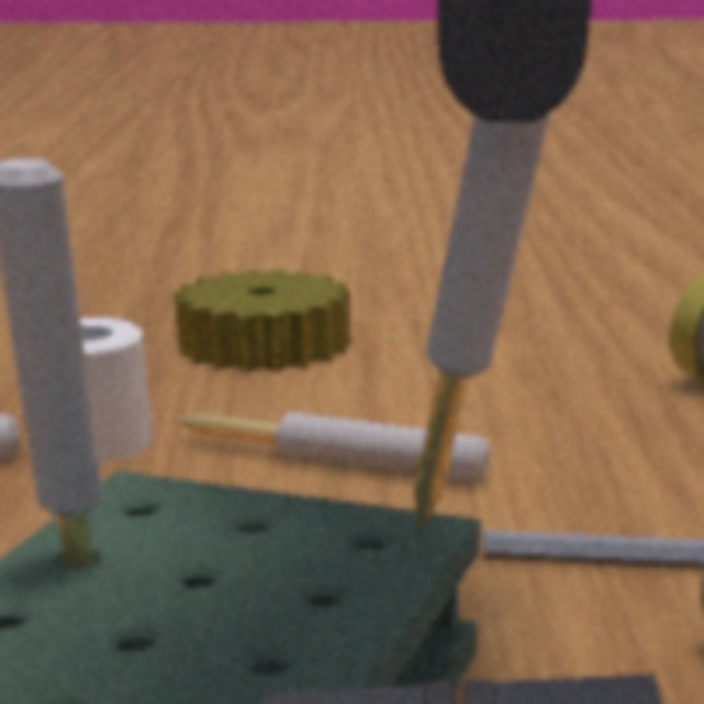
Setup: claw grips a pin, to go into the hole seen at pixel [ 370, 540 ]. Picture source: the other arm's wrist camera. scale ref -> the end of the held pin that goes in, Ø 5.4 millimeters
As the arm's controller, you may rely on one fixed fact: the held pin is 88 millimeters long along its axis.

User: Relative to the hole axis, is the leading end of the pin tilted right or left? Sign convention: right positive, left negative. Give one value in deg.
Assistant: -10.9
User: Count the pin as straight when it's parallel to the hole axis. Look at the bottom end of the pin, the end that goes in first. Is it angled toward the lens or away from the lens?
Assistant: away
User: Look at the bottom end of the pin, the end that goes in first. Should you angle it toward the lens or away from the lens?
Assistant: toward
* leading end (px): [419, 531]
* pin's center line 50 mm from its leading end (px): [478, 263]
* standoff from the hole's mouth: 1.0 mm
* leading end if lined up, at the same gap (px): [370, 535]
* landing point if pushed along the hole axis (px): [419, 536]
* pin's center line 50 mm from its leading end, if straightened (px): [420, 251]
